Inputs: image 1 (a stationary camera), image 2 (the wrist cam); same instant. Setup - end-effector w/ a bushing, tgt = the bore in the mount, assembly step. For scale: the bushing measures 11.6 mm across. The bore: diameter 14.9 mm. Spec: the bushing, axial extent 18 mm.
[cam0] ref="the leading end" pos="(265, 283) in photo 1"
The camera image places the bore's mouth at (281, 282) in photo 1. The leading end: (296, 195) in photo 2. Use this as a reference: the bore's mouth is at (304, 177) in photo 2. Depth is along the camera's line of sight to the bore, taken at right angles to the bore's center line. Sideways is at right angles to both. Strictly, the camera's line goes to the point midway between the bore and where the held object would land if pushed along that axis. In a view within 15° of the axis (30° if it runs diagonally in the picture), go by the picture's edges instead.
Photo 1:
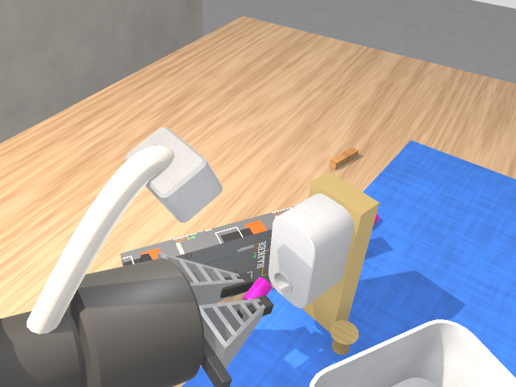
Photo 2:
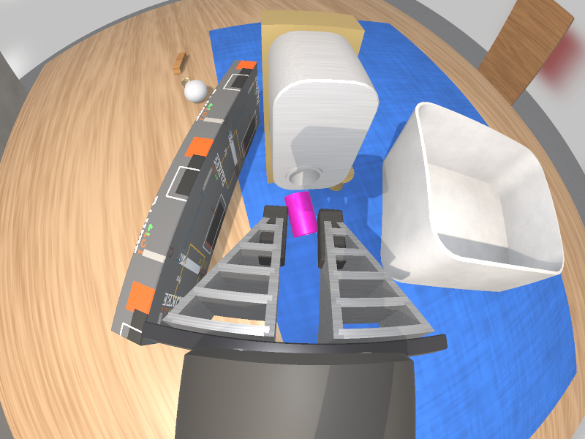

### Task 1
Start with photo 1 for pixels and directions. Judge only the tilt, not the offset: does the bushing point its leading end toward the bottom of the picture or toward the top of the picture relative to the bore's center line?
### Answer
Up

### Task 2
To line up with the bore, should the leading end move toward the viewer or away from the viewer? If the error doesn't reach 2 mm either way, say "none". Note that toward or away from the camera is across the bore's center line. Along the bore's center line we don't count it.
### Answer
none

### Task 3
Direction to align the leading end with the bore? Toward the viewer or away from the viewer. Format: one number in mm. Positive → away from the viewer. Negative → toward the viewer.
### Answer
-0.1

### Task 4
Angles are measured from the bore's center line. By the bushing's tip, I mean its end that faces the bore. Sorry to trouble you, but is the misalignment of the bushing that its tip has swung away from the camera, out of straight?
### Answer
No
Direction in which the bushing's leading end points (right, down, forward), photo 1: [0.61, -0.66, 0.44]
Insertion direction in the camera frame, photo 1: [0.74, -0.40, 0.54]
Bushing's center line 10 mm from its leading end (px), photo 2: (302, 216)
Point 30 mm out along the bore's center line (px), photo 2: (312, 237)
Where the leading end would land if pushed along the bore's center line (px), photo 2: (294, 174)
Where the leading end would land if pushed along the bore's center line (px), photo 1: (276, 275)
